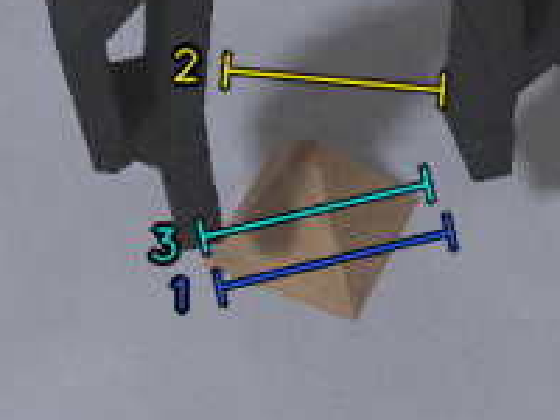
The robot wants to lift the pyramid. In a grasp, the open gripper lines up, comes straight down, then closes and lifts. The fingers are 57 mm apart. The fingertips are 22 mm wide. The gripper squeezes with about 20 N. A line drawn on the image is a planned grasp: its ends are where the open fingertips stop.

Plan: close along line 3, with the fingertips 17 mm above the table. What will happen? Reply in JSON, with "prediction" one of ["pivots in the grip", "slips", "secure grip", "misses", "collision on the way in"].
{"prediction": "slips"}
